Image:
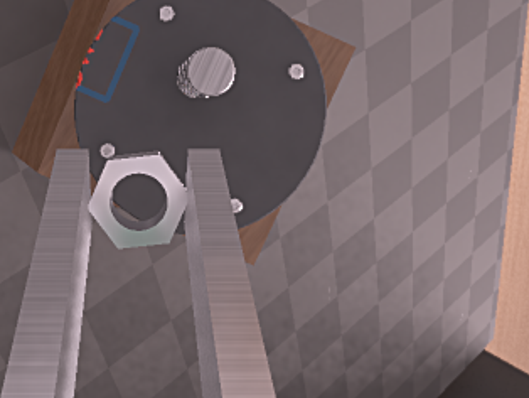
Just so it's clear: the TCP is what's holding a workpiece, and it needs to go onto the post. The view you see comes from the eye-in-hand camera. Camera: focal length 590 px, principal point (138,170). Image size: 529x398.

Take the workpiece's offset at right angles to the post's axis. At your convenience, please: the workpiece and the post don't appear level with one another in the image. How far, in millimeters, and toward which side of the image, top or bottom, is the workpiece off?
Toward the bottom, 28.5 mm

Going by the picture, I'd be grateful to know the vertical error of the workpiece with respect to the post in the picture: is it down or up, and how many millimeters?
Down, 28.5 mm

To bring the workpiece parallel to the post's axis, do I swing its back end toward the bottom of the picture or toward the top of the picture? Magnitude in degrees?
0°
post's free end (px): (211,71)
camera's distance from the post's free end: 14.4 cm
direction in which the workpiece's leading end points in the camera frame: [0.00, -0.11, 0.99]
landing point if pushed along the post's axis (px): (138,189)
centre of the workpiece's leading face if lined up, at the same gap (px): (215,69)
